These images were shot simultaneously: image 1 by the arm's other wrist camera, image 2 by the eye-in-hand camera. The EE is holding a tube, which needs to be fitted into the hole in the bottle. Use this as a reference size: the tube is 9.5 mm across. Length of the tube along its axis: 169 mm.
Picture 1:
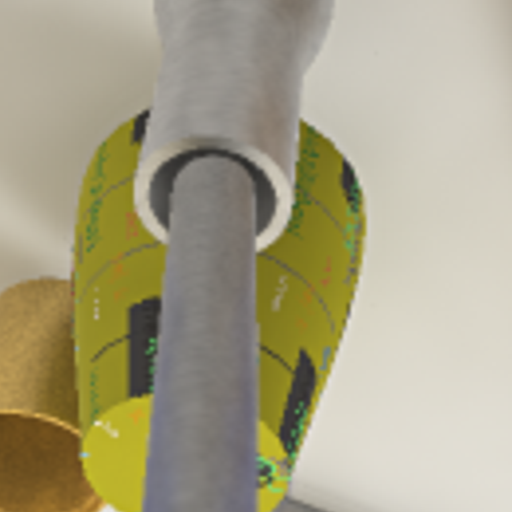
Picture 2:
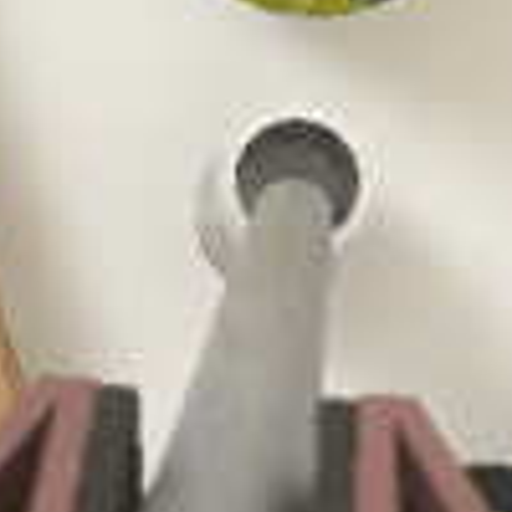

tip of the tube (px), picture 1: (213,192)
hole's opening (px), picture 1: (212,199)
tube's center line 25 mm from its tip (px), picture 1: (209,292)
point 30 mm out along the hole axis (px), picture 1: (186,363)
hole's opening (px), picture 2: (297,180)
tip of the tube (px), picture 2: (294,216)
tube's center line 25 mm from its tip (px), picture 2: (286,249)
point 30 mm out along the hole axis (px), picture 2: (310,158)
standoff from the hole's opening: 5.2 mm
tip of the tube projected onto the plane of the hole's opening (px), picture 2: (292,219)
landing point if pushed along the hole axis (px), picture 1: (217,167)
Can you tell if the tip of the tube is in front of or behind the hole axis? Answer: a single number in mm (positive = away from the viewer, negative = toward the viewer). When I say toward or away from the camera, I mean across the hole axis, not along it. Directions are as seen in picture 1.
-4.9
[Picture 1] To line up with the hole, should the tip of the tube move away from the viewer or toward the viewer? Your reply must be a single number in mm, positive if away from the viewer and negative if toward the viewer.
4.9
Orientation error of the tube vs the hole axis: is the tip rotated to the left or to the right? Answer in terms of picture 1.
left
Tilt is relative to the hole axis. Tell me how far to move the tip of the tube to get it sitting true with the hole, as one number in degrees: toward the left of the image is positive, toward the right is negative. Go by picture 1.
-3°
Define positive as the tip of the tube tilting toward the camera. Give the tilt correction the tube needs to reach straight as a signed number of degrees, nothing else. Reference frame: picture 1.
12
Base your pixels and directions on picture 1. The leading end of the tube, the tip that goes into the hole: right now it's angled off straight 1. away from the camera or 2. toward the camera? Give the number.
1
